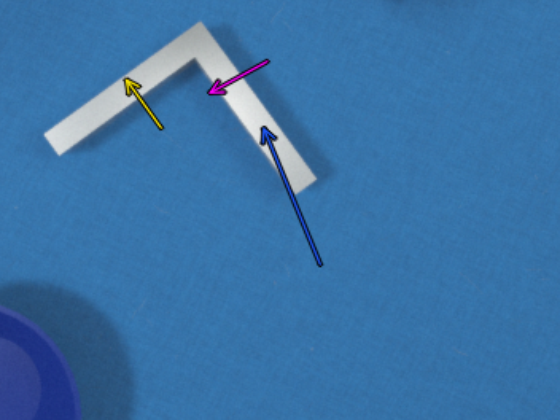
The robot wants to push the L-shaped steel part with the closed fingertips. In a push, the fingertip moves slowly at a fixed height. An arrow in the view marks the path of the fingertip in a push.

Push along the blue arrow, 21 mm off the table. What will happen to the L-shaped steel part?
It slides, and turns counterclockwise by about 15° (seen from above).
